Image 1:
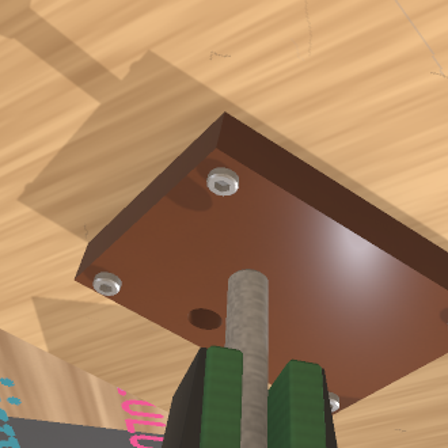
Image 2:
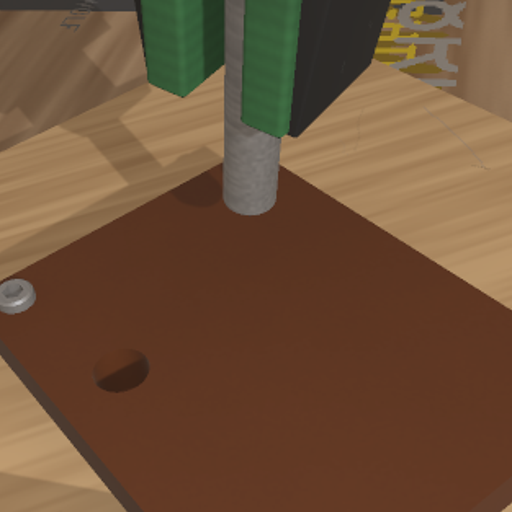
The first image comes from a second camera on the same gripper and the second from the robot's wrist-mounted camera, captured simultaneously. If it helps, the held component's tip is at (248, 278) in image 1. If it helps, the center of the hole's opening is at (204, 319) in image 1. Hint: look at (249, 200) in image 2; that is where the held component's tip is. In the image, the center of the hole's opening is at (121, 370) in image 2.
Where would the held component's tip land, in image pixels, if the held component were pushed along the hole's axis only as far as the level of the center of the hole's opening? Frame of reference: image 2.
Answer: (252, 244)

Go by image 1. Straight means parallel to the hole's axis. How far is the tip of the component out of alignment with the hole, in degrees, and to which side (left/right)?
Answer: 7 degrees, left

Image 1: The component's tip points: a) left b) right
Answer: a

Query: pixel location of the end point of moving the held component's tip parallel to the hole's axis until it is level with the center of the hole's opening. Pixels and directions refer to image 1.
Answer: (253, 242)

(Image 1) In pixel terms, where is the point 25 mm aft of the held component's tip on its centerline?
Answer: (244, 426)

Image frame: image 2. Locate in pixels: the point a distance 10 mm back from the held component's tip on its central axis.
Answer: (252, 138)

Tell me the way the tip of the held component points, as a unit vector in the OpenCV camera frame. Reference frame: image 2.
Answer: [0.00, 0.53, 0.85]

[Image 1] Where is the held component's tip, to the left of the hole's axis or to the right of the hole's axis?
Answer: Right

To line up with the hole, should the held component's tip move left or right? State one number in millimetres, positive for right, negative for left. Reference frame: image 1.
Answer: -7

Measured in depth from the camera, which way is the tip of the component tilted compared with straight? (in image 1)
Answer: Toward the camera

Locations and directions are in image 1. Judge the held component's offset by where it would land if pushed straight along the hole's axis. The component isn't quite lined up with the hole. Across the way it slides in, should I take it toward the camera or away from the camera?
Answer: away

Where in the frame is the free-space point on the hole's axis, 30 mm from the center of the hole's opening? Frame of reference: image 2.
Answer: (58, 170)
